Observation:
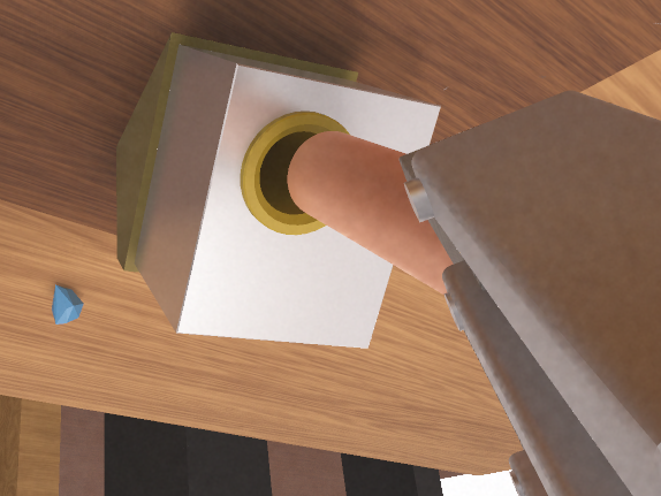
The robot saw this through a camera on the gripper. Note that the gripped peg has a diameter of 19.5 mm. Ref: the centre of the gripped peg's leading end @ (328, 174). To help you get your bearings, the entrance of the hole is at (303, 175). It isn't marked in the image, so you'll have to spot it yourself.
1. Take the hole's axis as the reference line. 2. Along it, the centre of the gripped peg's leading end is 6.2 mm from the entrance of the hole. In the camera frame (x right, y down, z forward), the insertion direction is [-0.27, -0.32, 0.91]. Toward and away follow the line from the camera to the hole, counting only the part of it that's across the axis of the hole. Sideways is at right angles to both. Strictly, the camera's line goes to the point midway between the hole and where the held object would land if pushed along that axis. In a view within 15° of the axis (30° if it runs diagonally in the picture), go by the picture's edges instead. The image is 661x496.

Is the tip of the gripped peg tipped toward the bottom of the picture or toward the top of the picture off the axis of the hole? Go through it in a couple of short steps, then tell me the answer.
Tip at (328, 174)
30 mm back along its center line: (400, 208)
If it were straight, that would be at (398, 213)
The difference has a component of 6.0 px toward the top of the picture
At about 5.44 px/mm, that's 6.0 / 5.44 = 1.1 mm
Its rear end leans asin(1.1 / 30) = 2° that way, so its tip points toward the bottom of the picture
=> Down
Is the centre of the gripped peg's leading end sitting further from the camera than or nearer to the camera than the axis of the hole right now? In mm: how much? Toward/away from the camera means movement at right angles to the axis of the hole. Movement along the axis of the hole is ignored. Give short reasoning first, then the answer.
Tip at (328, 174), hole at (303, 175)
Gap along the axis ≈ 6.2 mm
Pushed straight in, it lands at (316, 168)
Its miss has a component of 7.2 px further from the camera
Scale that way ≈ 3.84 px/mm
Offset = 7.2 / 3.84 = 1.9 mm
=> Further, 1.9 mm
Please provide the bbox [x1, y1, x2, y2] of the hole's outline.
[262, 133, 342, 217]
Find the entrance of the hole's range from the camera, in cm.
17.7 cm
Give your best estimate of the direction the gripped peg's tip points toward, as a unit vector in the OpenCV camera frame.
[-0.28, -0.28, 0.92]
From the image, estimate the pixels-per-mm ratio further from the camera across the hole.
3.9
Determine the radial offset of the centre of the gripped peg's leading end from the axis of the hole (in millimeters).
3.5 mm
